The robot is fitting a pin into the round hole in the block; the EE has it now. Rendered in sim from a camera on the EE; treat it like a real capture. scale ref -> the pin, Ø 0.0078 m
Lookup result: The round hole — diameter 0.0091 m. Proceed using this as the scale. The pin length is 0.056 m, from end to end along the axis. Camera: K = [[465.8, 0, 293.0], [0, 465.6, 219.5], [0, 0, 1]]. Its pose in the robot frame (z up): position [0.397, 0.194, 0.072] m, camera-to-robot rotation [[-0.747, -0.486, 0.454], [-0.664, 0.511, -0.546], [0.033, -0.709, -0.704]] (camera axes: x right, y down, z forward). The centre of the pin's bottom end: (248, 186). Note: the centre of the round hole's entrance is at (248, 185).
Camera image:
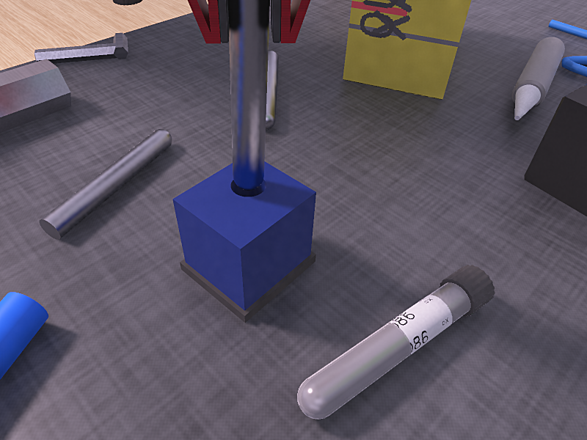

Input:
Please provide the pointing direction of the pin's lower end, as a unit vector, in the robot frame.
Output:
[0.03, 0.03, -1.00]

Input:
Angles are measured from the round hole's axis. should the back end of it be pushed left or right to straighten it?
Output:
left

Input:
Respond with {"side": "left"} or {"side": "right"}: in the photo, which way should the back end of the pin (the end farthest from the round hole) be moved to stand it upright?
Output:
{"side": "left"}

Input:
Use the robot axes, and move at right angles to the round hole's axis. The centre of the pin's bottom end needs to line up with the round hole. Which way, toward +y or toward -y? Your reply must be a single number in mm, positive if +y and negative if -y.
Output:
-1

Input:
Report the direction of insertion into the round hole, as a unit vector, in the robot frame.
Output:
[0.00, 0.00, -1.00]

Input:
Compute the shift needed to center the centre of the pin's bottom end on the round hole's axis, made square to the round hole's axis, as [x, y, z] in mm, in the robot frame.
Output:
[0.5, -0.5, 0.0]

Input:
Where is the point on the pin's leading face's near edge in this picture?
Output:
(248, 191)

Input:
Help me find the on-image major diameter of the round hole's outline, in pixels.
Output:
35 px

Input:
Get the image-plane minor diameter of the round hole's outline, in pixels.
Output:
23 px

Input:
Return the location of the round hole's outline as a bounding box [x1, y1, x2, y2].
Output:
[230, 173, 266, 196]

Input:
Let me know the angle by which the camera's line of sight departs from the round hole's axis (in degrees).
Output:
49°

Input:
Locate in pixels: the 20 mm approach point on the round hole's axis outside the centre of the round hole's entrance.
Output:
(245, 117)

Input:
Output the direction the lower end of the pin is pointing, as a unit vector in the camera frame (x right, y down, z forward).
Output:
[-0.07, 0.71, 0.70]

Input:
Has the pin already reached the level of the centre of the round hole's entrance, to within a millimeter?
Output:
Yes

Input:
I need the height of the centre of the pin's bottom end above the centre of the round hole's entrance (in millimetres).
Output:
0 mm

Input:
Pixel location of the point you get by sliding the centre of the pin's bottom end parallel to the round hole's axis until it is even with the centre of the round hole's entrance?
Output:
(248, 187)

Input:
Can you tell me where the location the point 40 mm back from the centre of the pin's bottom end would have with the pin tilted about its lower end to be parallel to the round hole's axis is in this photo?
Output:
(241, 30)

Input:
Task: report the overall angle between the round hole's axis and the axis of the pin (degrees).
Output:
2°
